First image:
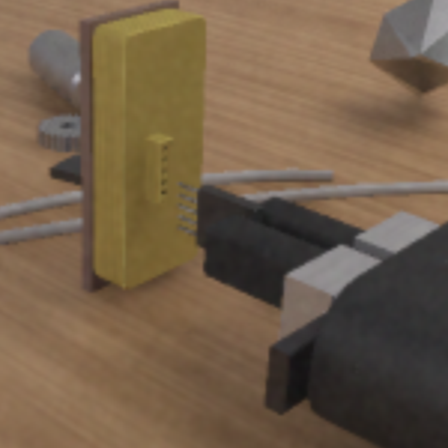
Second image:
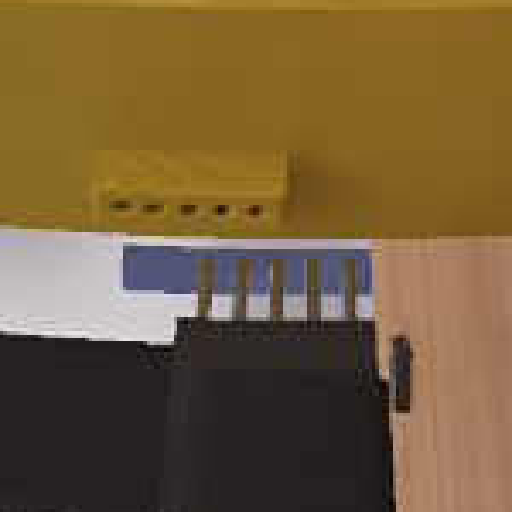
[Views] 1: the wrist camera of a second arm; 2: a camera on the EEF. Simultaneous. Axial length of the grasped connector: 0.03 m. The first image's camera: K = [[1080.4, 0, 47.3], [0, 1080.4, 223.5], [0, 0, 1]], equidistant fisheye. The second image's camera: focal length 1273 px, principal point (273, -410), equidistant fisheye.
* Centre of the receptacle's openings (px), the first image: (164, 171)
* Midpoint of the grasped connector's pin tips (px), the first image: (179, 205)
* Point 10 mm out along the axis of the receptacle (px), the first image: (189, 180)
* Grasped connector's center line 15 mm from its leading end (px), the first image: (217, 221)
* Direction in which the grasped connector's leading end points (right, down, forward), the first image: [-0.66, -0.31, 0.69]
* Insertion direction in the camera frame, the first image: [-0.66, -0.31, 0.69]
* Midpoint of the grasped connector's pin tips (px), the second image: (277, 261)
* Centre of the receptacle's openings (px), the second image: (189, 210)
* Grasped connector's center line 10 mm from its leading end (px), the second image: (276, 340)
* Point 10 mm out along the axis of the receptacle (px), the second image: (182, 284)
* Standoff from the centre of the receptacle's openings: 6.5 mm
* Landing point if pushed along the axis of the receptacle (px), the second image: (278, 213)
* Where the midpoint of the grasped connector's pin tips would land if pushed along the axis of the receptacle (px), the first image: (163, 199)

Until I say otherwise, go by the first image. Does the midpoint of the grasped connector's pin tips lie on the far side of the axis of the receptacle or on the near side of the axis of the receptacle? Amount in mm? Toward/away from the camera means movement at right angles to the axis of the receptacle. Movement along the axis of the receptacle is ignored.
Far side, 4.4 mm

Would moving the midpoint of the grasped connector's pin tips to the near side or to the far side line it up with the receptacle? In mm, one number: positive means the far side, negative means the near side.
-4.4

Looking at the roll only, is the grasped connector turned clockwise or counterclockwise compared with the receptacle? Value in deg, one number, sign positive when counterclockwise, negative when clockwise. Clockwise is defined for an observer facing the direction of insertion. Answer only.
0
